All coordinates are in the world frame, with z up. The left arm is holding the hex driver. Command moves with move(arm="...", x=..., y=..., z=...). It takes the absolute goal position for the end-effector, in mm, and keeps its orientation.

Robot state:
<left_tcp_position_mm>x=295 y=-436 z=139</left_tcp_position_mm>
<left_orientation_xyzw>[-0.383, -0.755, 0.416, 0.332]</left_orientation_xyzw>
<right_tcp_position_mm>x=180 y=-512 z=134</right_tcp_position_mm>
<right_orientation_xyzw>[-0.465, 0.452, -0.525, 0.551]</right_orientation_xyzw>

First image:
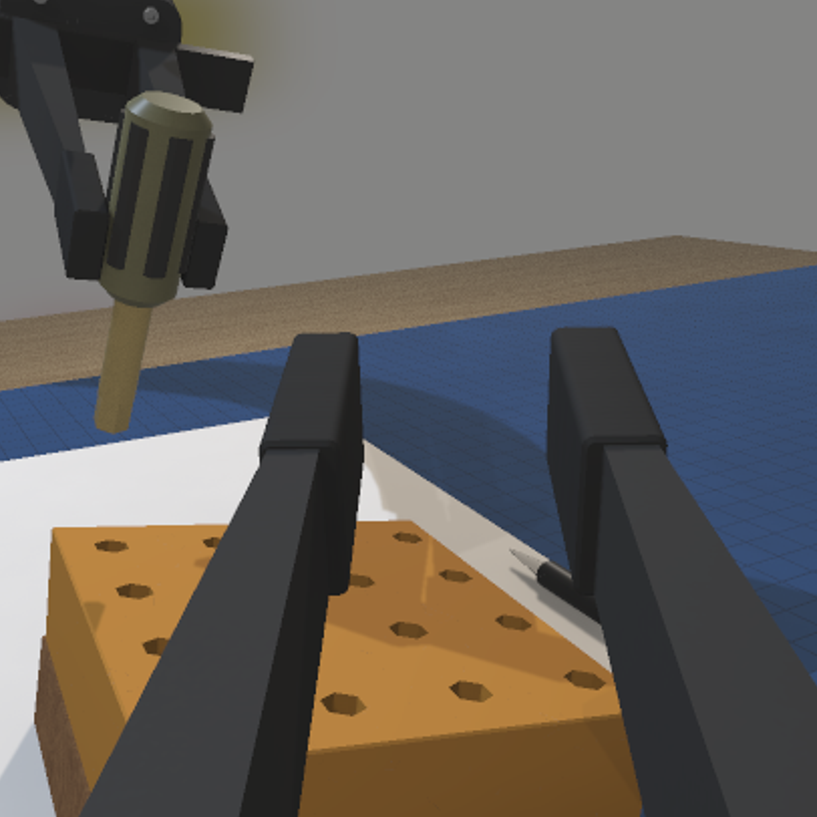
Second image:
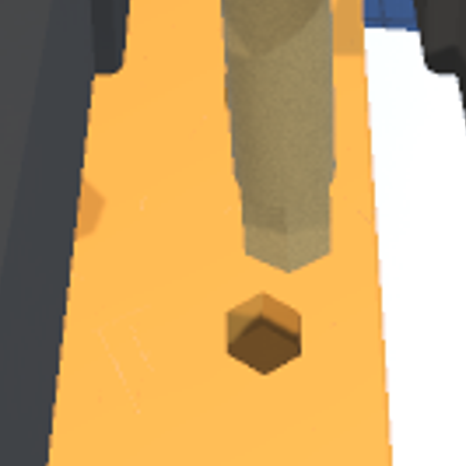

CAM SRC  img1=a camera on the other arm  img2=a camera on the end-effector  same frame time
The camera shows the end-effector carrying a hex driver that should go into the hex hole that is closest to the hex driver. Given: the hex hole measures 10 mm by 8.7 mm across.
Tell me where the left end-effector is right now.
x=295 y=-436 z=139
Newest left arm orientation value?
[-0.383, -0.755, 0.416, 0.332]
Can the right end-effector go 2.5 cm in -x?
move(arm="right", x=155, y=-512, z=134)
